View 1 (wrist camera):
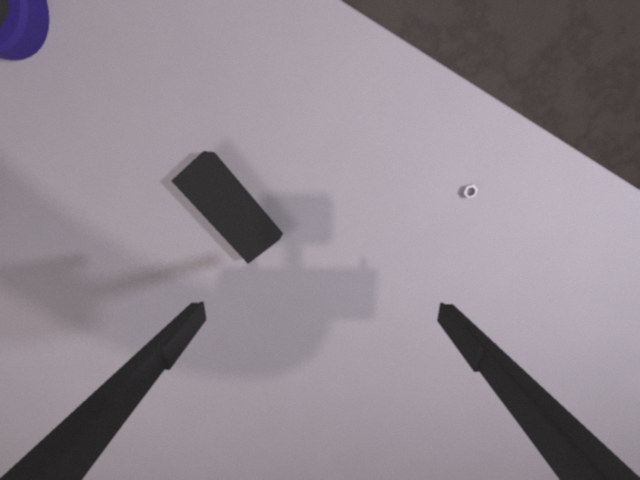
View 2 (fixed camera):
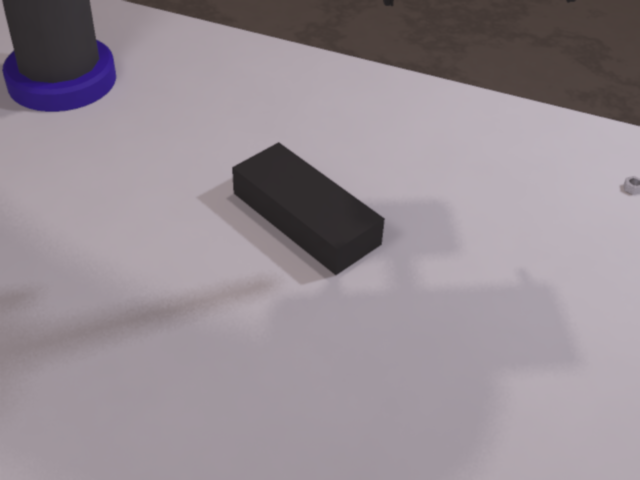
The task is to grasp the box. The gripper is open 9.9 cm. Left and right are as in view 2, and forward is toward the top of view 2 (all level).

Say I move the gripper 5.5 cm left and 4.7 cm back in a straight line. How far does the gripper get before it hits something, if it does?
All the way
